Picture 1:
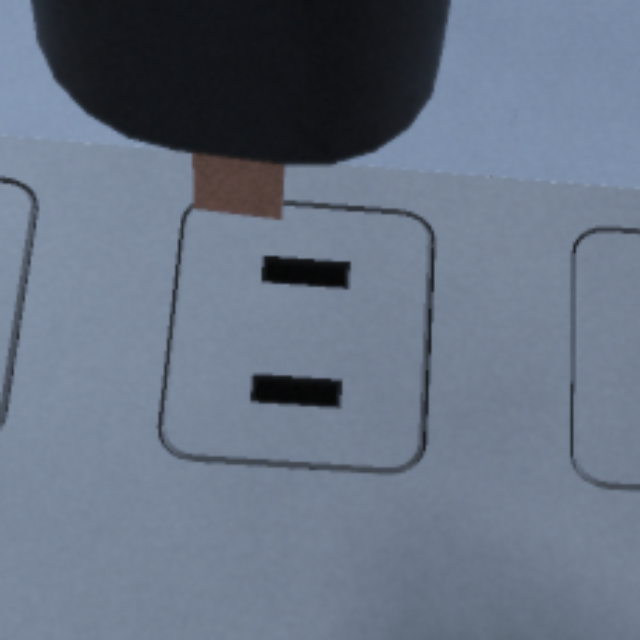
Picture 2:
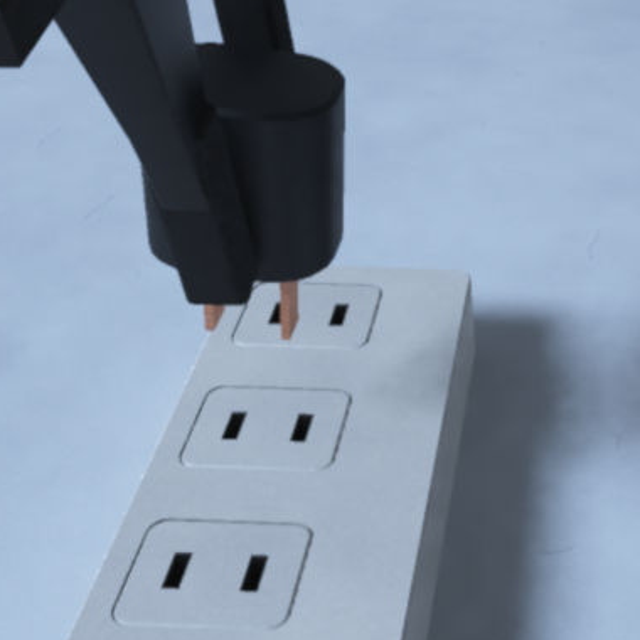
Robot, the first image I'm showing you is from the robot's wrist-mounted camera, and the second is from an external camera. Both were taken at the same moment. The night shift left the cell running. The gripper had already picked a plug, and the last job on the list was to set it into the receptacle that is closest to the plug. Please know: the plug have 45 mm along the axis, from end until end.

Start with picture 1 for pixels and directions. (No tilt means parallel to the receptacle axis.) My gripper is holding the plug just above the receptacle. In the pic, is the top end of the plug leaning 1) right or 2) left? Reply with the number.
1
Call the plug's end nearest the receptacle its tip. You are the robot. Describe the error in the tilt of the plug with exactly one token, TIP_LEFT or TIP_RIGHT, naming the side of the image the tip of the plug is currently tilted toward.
TIP_LEFT
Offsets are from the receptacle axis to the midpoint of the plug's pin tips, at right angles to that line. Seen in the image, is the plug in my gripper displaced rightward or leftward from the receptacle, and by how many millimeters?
Leftward, 3.5 mm
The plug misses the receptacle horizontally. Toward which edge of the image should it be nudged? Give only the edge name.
right
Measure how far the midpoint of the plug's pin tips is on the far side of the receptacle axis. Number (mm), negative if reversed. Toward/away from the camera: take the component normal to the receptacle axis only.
-1.8
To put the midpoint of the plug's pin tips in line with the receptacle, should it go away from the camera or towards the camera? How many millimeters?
1.8 mm away
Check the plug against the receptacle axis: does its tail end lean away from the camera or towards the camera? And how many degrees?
7 degrees towards
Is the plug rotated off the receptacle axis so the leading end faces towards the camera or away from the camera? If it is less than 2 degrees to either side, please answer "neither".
away
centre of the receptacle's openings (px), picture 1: (301, 330)
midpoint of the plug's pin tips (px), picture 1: (245, 134)
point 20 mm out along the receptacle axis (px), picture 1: (294, 170)
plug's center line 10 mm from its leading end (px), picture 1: (246, 43)
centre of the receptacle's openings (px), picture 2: (268, 426)
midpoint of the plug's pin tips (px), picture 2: (252, 326)
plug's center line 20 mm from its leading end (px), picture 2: (248, 222)
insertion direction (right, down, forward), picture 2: [-0.01, 0.77, 0.63]
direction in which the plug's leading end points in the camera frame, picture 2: [-0.13, 0.81, 0.58]
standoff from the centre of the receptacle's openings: 26.0 mm
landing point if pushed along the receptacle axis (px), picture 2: (275, 438)
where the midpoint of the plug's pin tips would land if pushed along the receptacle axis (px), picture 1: (261, 348)
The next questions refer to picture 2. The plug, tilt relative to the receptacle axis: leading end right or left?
left
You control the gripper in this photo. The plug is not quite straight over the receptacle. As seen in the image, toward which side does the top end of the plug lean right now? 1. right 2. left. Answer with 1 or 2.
1
